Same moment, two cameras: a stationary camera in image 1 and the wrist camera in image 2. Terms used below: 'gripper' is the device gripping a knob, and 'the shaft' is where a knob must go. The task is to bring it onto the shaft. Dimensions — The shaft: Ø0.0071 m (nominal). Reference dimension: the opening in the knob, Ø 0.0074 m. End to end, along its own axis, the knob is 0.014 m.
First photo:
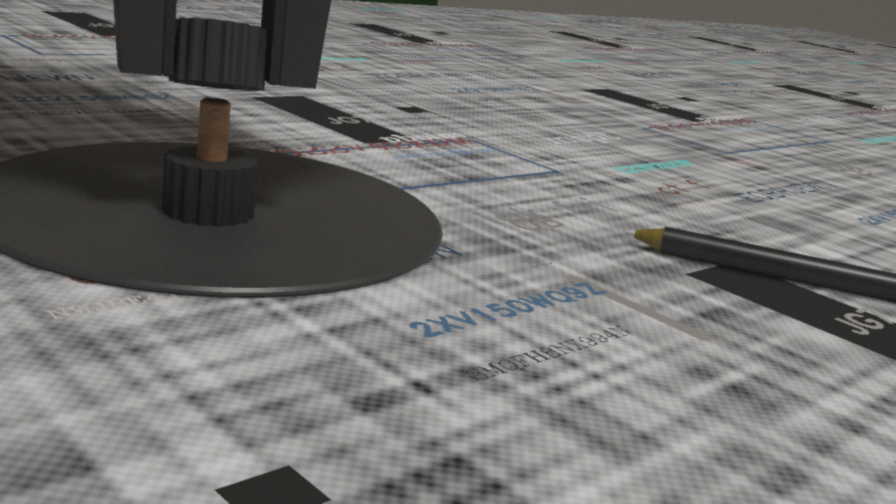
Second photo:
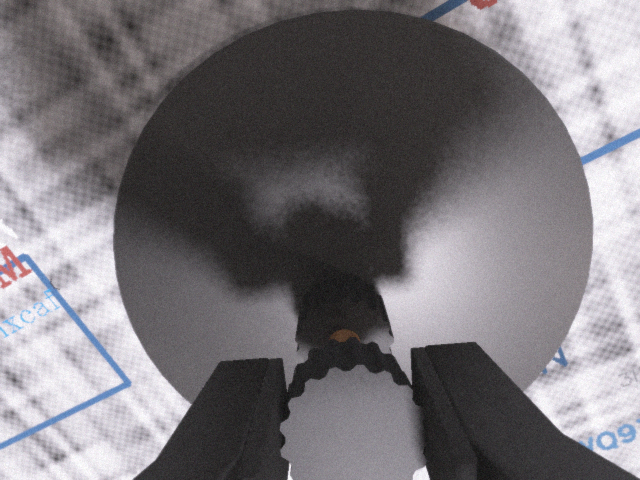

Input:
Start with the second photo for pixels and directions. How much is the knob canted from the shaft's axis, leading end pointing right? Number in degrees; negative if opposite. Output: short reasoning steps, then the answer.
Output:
Leading end at [348, 396]
10 mm back along its center line: [352, 425]
If it were straight, that would be at [351, 439]
The difference has a component of 2.2 px right
At about 6.39 px/mm, that's 2.2 / 6.39 = 0.3 mm
Its back end leans asin(0.3 / 10) = 2° that way, so its leading end points left
Answer: -2

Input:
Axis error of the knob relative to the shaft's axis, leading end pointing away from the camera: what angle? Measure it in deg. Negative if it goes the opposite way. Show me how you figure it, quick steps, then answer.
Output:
If it were straight, the knob would be seen about 39° from end-on
It's seen about 25° from end-on
Its back end leans 39 - 25 = 14° toward the camera, so its leading end points away from the camera
Answer: 14

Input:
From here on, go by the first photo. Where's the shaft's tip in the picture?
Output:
[215, 100]

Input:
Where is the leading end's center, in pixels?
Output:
[216, 85]

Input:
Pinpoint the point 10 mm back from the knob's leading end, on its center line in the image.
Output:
[219, 42]

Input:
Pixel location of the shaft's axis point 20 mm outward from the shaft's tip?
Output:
[220, 14]

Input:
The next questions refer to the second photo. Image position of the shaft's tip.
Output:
[347, 384]

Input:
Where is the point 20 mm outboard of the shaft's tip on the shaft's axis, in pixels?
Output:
[353, 475]

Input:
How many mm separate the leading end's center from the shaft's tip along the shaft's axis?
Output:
3.5 mm

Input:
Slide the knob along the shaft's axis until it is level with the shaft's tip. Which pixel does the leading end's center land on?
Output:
[347, 384]

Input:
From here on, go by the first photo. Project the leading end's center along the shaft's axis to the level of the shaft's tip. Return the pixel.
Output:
[216, 100]
